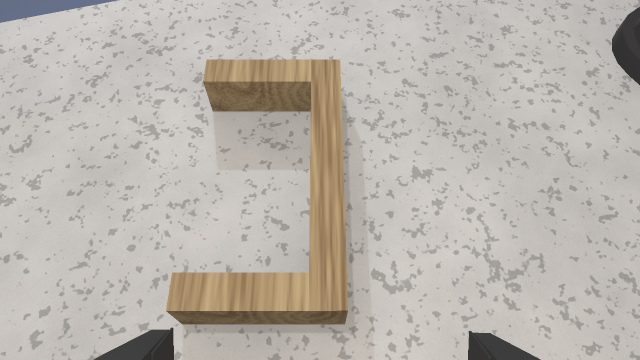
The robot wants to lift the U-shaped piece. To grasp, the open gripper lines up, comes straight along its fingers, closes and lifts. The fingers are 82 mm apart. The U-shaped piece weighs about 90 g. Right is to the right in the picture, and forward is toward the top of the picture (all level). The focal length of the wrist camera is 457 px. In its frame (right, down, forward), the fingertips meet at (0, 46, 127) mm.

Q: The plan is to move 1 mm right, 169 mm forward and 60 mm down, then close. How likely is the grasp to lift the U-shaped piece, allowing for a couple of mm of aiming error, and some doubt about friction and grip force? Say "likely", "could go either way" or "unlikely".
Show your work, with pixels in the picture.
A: Open fingertips: (250, 55) and (393, 56)
Their height above the table: 48 mm
Way in: clear.
Between the pads: nothing. They close 19 mm short of it.
Answer: unlikely
